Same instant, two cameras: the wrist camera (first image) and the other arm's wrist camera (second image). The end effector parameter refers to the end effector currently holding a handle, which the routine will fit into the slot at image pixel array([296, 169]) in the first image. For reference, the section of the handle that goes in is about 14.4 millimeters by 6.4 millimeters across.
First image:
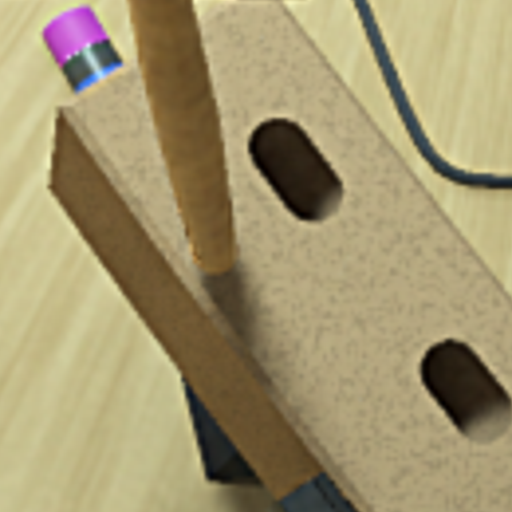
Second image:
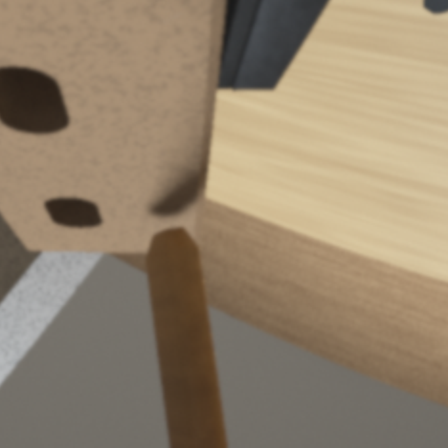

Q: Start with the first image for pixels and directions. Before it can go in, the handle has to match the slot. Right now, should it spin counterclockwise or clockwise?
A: counterclockwise
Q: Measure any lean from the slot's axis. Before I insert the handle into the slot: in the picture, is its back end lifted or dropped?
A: Lifted
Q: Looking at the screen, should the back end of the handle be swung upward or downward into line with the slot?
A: downward
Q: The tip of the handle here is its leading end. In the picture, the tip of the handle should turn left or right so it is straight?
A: left
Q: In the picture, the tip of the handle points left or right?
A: right
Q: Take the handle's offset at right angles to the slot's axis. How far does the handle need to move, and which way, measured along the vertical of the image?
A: 10 mm toward the top
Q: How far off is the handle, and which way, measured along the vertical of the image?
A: 10 mm toward the bottom
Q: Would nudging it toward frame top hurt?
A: No
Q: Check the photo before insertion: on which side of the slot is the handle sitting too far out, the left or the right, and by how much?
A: The left, 13 mm
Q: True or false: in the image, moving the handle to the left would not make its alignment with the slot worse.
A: False
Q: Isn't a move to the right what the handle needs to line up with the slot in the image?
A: Yes
